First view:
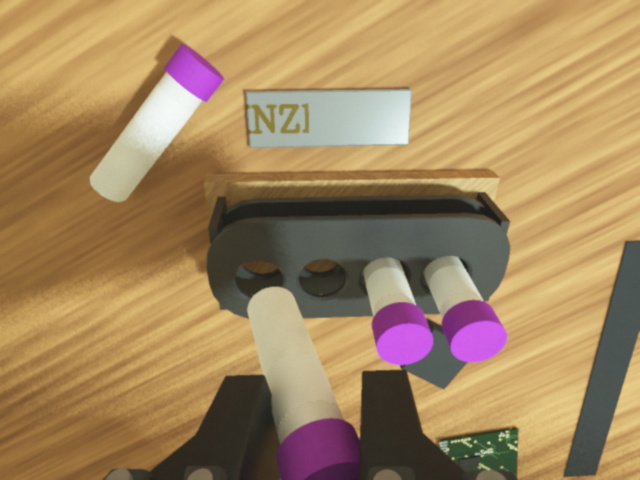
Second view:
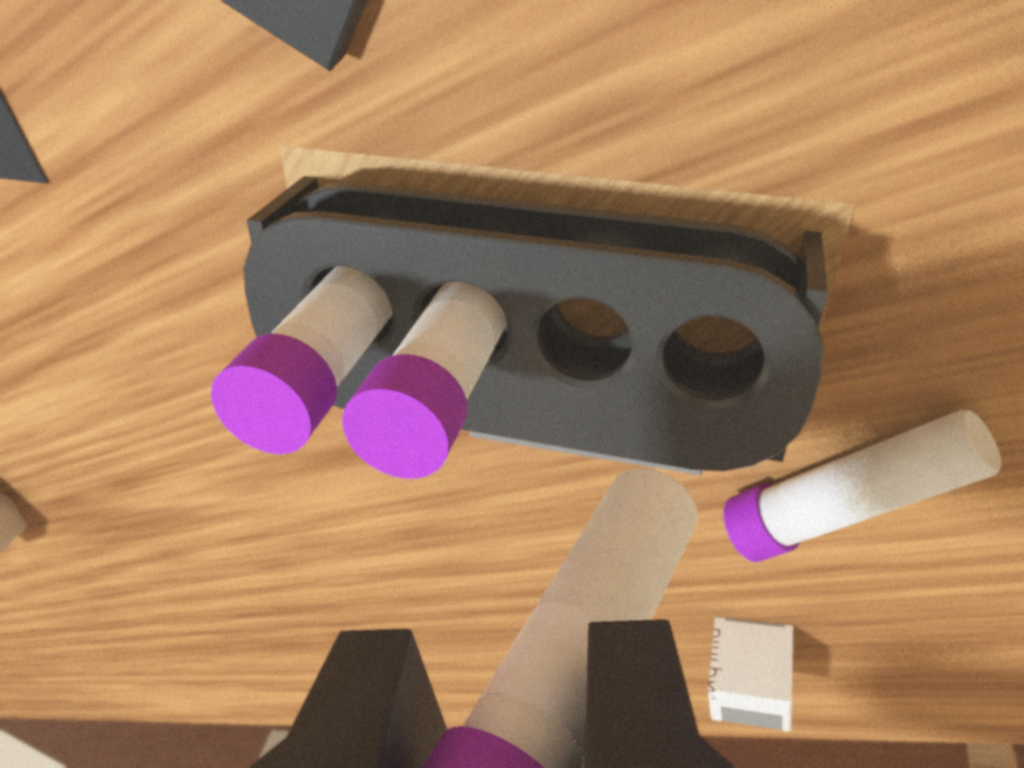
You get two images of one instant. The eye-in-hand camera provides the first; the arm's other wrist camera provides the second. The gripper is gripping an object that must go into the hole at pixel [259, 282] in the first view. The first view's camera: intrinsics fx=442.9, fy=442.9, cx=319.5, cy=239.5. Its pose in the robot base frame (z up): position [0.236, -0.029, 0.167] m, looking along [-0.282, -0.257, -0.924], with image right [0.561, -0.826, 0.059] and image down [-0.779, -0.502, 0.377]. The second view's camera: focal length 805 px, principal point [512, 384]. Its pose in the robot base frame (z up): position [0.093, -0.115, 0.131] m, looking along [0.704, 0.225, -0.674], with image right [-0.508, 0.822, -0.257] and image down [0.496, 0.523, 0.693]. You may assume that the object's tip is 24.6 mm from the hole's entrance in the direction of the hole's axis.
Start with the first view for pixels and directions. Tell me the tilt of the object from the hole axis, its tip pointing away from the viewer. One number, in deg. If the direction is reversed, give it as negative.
4
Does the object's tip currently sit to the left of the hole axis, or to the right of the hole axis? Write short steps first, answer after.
Tip at [271, 305], hole at [259, 282]
Gap along the axis ≈ 24.6 mm
Pushed straight in, it lands at [273, 257]
Its miss has a component of 12.5 px to the right
Scale that way ≈ 2.94 px/mm
Offset = 12.5 / 2.94 = 4.3 mm
Answer: Right
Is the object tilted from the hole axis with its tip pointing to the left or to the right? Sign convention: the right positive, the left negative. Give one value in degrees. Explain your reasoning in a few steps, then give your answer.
Tip at [271, 305]
50 mm back along its center line: [320, 456]
If it were straight, that would be at [262, 473]
The difference has a component of 56.8 px to the right
At about 5.11 px/mm, that's 56.8 / 5.11 = 11.1 mm
Its rear end leans asin(11.1 / 50) = 13° that way, so its tip points to the left
Answer: -13
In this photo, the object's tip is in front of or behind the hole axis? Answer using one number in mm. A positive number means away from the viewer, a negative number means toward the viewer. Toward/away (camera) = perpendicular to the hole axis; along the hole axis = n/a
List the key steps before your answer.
The first view: tip at [271, 305], hole at [259, 282]
The second view: tip at [655, 500], hole at [712, 362]
Let g be the gap along the axis, d the offset away from the first view's camera, and s the offset to the right in the first view
s ≈ 4.3 mm
In the first view it looks 6.3 mm out along the axis: 0.61 g + 0.79 d - 0.02 s = 6.3
In the second view it looks 21.9 mm out along the axis: 0.54 g - 0.83 d - 0.14 s = 21.9
Solving: g = 24.7 mm, d = -11.0 mm
Answer: -11.0
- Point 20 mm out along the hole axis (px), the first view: [255, 321]
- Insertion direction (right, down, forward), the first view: [-0.06, -0.53, 0.85]
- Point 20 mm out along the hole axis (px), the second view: [703, 435]
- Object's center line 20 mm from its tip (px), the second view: [603, 595]
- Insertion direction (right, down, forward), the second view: [0.26, -0.56, 0.79]
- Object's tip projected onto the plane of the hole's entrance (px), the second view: [672, 406]
